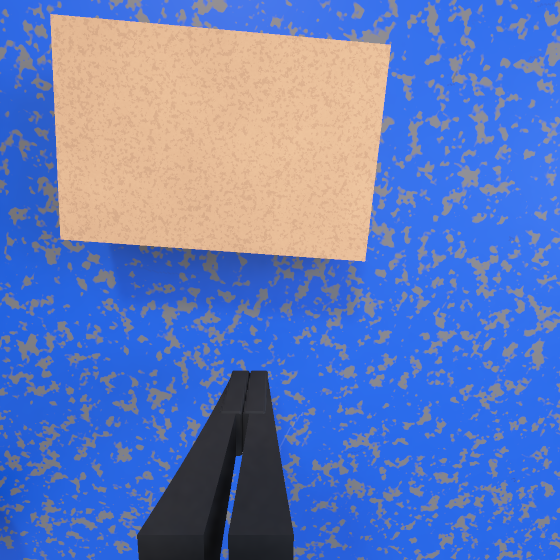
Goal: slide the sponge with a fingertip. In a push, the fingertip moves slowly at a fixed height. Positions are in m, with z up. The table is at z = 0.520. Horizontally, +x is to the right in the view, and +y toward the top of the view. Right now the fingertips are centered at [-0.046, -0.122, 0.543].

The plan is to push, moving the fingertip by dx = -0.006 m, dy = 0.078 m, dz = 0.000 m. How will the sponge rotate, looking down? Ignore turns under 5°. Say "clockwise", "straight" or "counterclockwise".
straight

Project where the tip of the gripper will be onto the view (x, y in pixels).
[231, 196]

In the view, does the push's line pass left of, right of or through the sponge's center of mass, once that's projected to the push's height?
Through it

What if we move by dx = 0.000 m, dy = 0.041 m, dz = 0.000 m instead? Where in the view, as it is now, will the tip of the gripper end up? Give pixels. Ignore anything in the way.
[248, 292]

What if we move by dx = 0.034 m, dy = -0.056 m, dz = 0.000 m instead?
[328, 502]

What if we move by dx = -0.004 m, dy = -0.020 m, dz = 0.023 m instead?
[234, 473]
